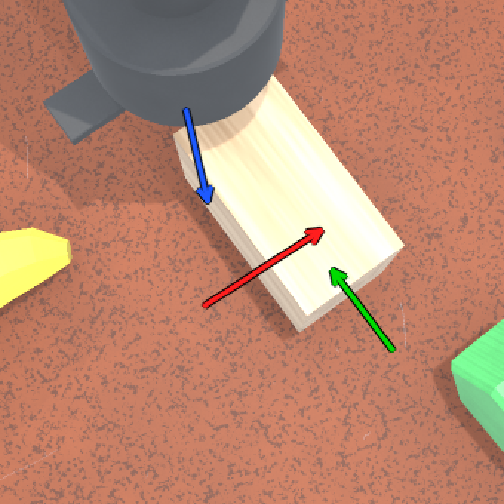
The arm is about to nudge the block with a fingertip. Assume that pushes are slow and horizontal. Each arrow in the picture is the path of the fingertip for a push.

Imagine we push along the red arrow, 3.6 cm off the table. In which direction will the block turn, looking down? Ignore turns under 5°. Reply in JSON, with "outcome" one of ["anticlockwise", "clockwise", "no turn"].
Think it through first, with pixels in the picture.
The push goes from (205, 305) to (320, 230).
In the picture, it goes mostly right.
The center of mass is at (284, 208).
The push's line passes below the center of mass.
Pushing right, below the center of mass, turns it counterclockwise.
Answer: {"outcome": "anticlockwise"}
